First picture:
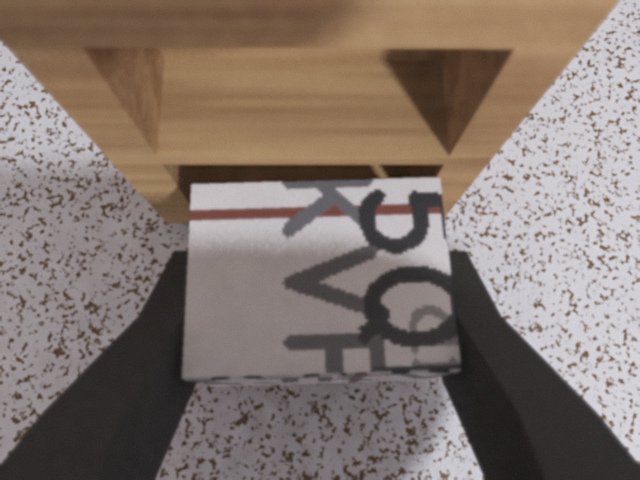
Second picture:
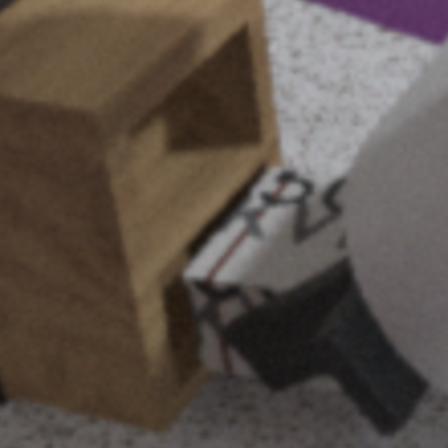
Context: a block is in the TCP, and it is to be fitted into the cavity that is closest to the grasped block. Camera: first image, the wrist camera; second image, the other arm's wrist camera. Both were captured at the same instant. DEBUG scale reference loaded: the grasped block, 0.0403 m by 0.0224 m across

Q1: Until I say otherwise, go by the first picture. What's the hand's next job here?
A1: Swing the block's tail end 3° further from the camera, pivoting on its leading end. Move the block 2.1 mm to the left. Then guide it straight in.

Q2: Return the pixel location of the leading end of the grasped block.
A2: (316, 205)

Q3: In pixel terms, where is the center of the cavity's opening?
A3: (305, 193)

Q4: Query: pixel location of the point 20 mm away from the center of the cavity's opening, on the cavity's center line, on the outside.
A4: (305, 301)

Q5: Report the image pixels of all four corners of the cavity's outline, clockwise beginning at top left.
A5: (162, 164), (444, 164), (412, 216), (198, 216)

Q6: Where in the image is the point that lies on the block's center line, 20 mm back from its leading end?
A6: (319, 313)

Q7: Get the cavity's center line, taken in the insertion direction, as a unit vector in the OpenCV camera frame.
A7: [-0.01, -0.97, 0.26]

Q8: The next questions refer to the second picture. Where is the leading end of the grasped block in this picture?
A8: (238, 265)

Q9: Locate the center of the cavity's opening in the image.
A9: (223, 271)

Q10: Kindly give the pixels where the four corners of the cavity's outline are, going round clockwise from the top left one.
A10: (265, 158), (279, 268), (179, 390), (157, 276)

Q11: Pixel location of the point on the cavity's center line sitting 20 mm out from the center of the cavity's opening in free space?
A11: (313, 290)

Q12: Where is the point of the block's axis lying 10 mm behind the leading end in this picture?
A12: (283, 271)

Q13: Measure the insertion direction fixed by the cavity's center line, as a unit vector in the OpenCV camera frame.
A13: [-0.94, -0.21, 0.27]

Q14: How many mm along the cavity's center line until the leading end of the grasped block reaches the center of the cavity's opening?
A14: 2.4 mm

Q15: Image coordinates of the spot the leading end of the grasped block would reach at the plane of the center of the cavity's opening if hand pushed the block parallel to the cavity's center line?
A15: (227, 263)

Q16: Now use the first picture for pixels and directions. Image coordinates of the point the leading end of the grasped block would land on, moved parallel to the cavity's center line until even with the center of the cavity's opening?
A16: (316, 192)

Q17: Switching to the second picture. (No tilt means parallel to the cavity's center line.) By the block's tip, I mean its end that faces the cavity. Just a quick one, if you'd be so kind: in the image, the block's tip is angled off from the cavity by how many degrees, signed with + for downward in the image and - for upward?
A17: +3°
